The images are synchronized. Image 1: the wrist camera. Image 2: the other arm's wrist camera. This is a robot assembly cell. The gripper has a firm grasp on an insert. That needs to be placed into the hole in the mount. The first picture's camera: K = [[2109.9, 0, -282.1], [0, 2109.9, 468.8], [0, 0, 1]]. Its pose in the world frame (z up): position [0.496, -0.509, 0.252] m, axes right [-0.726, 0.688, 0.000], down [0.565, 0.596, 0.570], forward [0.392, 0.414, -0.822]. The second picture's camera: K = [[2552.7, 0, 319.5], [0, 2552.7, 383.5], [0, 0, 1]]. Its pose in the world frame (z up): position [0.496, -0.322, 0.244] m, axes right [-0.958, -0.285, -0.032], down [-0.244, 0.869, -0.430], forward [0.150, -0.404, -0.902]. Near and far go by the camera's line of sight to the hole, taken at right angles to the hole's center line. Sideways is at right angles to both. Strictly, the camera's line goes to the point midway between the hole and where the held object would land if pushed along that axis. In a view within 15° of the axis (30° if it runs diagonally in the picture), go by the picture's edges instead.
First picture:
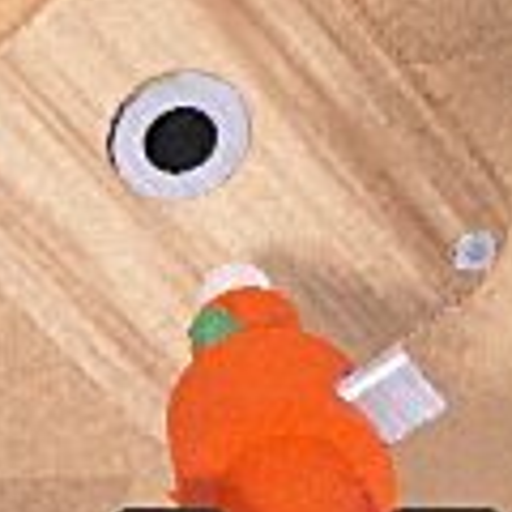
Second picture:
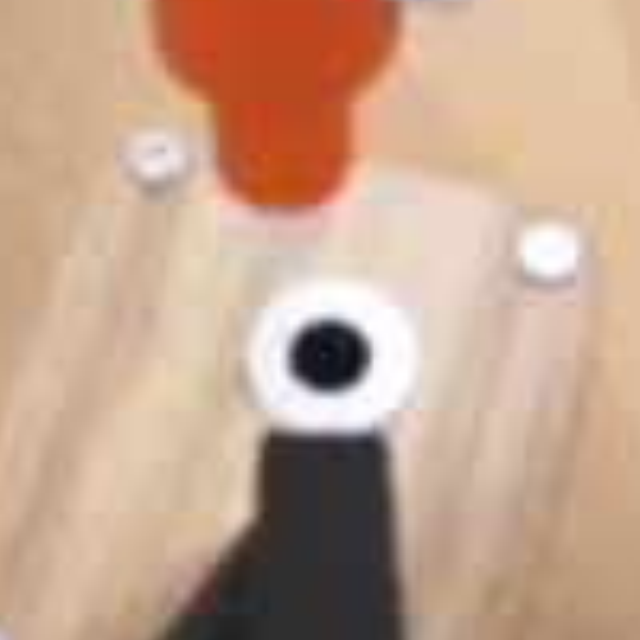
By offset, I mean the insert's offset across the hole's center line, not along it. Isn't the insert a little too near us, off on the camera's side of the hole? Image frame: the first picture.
No

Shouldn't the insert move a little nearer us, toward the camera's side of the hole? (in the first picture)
Yes

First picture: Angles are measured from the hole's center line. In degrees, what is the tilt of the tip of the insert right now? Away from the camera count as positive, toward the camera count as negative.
+6°

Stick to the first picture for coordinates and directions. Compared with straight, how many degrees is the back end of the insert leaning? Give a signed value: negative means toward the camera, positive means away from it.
-6°

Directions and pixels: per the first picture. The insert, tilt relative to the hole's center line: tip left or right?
right
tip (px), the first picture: [234, 292]
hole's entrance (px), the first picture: [180, 140]
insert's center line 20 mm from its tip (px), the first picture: [260, 394]
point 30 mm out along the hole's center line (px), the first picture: [240, 288]
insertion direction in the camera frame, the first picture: [0.00, -0.57, 0.82]
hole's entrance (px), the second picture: [330, 355]
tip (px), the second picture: [286, 235]
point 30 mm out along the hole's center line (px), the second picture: [318, 169]
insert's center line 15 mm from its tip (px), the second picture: [280, 104]
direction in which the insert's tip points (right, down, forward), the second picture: [0.01, 0.54, 0.84]
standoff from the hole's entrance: 25 mm
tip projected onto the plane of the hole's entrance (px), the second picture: [300, 383]
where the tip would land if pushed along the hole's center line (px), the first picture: [185, 170]

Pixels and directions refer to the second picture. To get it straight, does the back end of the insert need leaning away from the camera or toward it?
Toward the camera

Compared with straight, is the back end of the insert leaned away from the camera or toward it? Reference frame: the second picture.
Away from the camera

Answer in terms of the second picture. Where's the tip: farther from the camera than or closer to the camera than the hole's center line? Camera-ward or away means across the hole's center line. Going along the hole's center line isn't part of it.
closer

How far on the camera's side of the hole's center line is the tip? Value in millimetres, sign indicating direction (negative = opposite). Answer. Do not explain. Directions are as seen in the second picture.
2
